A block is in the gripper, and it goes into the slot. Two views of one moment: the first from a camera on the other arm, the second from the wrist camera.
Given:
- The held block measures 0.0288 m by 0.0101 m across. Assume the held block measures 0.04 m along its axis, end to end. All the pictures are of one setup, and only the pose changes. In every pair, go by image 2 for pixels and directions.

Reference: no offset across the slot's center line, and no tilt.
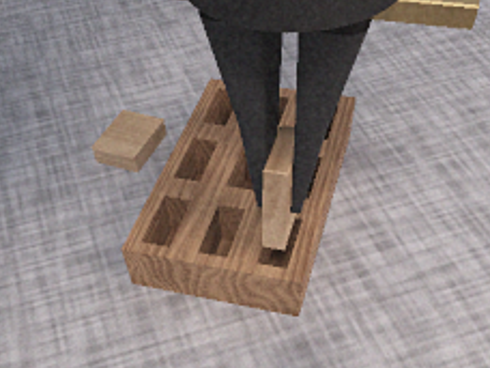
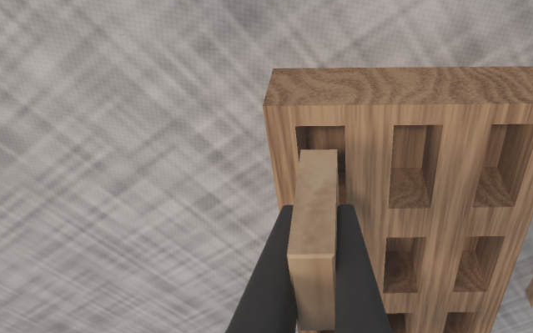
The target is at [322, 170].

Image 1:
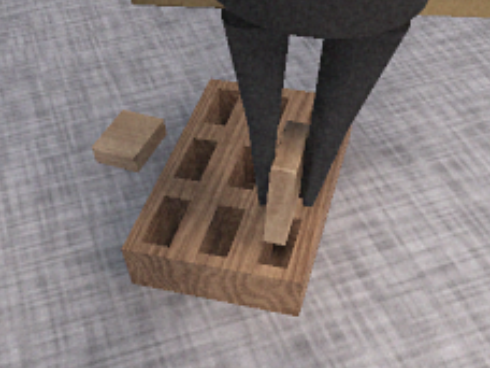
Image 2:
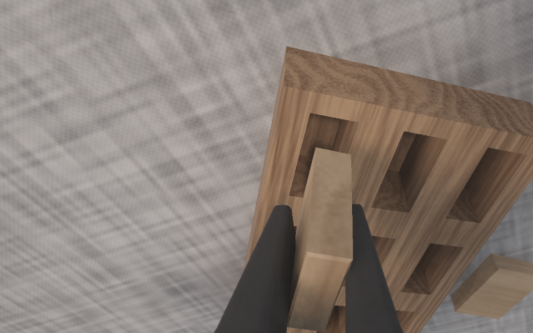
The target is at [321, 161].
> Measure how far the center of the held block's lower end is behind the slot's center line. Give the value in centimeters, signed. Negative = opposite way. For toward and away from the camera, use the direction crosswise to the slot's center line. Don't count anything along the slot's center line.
+0.28

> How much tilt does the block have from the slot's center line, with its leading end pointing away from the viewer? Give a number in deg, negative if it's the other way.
+3
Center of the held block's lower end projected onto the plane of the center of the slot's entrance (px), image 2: [321, 168]
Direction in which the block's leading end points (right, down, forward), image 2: [-0.02, -0.65, 0.76]

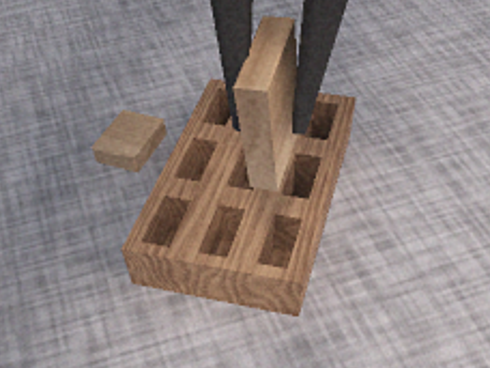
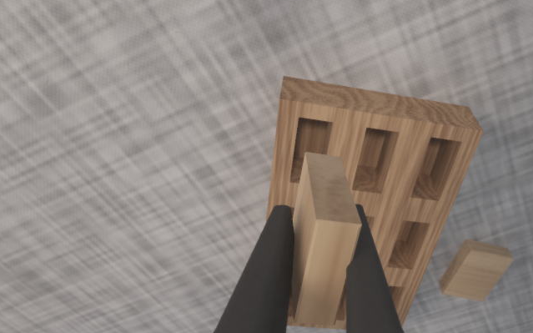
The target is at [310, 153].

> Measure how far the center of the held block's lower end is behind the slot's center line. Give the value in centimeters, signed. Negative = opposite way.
-1.94

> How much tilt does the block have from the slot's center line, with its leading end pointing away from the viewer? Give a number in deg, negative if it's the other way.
+9
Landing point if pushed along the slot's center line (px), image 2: [315, 113]
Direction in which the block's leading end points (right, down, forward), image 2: [-0.16, -0.45, 0.88]
